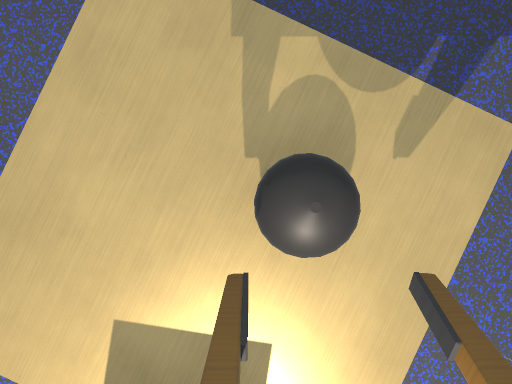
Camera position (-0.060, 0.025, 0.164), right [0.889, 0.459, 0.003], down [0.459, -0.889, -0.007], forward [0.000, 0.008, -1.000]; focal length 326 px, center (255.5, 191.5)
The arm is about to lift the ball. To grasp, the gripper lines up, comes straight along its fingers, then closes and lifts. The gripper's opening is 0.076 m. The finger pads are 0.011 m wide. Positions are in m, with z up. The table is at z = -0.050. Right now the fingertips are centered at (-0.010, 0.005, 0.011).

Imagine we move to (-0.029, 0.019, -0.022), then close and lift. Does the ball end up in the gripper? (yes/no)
yes
